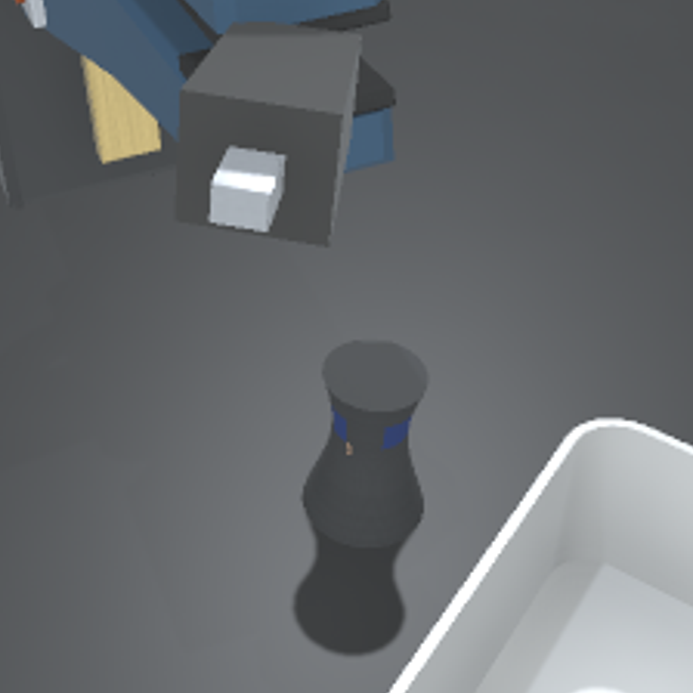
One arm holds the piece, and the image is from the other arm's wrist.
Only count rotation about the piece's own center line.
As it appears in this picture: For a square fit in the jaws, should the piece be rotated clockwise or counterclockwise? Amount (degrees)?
counterclockwise, 9°
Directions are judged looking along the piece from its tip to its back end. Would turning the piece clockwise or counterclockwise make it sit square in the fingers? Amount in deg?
counterclockwise, 9°
